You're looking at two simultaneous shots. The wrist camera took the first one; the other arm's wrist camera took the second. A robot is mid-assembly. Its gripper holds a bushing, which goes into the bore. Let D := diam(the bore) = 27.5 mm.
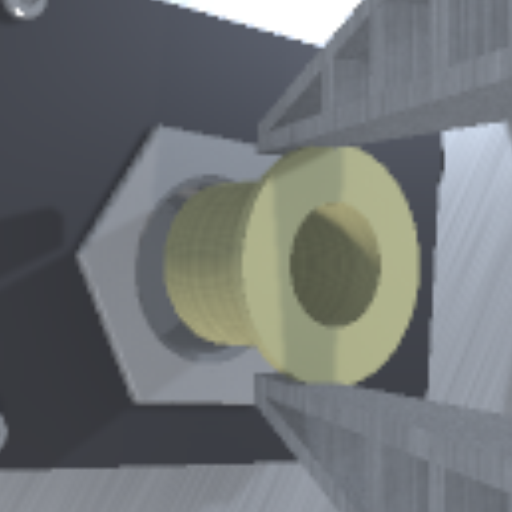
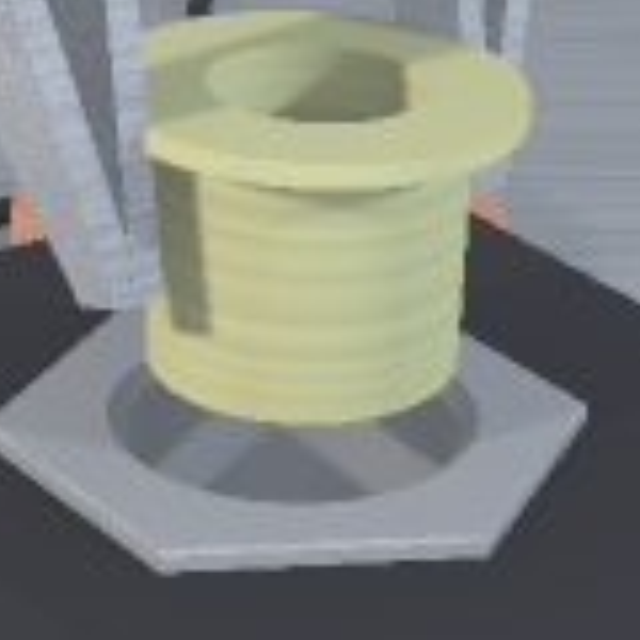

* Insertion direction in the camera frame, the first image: [-0.61, 0.03, 0.79]
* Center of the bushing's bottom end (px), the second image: (303, 352)
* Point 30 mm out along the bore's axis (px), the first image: (345, 272)
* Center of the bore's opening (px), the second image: (295, 411)
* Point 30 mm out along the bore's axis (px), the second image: (315, 76)
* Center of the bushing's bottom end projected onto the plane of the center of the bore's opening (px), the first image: (210, 262)
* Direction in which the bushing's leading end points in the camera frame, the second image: [-0.12, 0.93, 0.35]
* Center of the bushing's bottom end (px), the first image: (229, 263)
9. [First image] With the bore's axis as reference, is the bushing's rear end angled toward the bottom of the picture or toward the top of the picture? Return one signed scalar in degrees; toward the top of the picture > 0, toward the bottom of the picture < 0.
0
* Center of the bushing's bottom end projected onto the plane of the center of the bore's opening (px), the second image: (299, 405)
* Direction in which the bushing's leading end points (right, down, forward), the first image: [-0.60, 0.03, 0.80]
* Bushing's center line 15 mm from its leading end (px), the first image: (293, 264)
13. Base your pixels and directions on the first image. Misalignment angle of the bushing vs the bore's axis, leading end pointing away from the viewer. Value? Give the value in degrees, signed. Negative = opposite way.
0
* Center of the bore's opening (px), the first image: (213, 269)
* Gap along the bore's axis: 4.9 mm
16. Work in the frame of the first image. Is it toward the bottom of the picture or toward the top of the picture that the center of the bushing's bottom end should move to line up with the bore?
Down
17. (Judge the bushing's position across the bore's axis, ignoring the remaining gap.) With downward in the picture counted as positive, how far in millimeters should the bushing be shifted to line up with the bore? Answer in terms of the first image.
+1.0 mm
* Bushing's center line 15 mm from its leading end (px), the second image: (312, 186)
